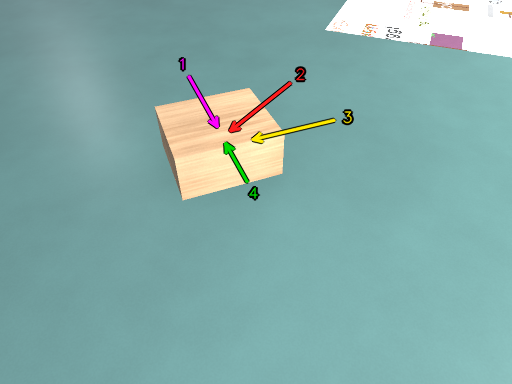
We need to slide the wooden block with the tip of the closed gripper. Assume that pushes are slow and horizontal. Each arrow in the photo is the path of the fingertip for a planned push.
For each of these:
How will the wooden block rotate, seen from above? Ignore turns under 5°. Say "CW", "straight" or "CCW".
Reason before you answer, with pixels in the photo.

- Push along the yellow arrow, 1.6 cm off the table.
Center of mass: [218, 140]
Path: [334, 120] to [253, 139]
Looking along the push, its line passes 0.9 cm left of the center of mass.
Pushing on the left turns it clockwise.
Answer: CW
